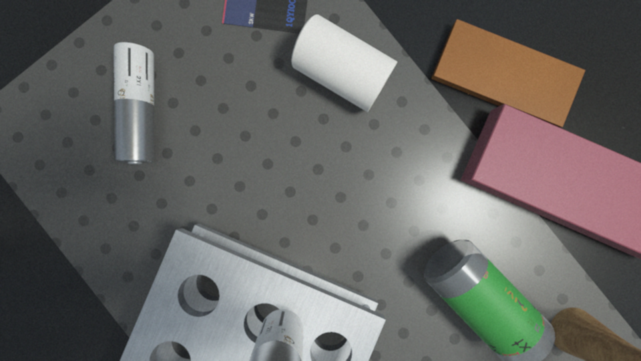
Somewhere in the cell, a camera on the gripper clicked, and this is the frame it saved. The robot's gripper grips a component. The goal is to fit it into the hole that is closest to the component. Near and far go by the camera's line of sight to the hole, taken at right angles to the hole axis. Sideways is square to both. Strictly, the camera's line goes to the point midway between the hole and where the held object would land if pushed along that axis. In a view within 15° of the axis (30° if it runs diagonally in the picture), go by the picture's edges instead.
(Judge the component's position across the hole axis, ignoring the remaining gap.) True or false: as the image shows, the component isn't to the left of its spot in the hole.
True
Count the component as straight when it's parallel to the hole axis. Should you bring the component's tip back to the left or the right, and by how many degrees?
The right, 3°
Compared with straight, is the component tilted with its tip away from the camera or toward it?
It's tilted with its tip away from the camera.
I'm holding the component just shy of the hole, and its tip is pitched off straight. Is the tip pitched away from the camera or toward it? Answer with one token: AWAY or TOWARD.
AWAY
